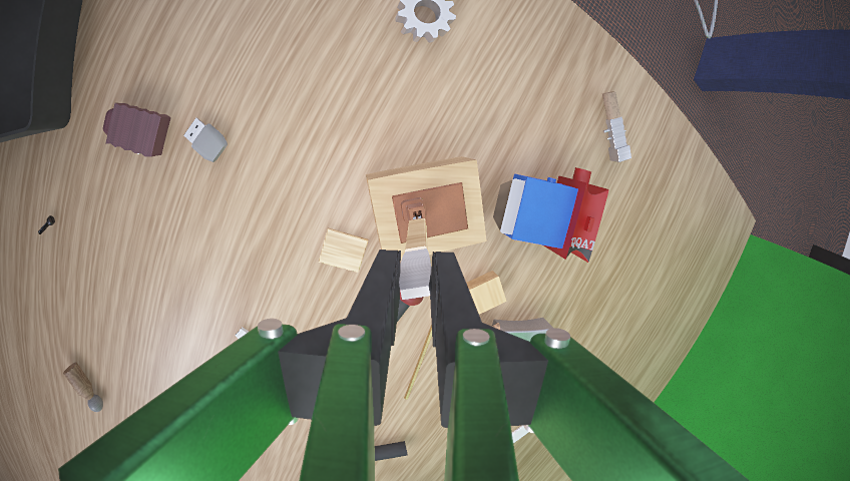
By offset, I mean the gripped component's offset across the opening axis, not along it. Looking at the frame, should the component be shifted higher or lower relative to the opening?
Higher
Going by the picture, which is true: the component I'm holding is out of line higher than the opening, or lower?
lower
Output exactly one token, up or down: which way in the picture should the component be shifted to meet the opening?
up
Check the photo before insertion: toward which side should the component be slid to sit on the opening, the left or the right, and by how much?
The right, 1.0 mm
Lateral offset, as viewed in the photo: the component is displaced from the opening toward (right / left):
Left
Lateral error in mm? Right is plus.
-1.0 mm
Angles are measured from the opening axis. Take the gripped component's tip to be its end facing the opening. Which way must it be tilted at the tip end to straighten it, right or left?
left
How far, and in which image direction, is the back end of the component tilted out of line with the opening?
11° to the left
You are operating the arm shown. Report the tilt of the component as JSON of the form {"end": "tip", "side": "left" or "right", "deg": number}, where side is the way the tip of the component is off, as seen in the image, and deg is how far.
{"end": "tip", "side": "right", "deg": 11}
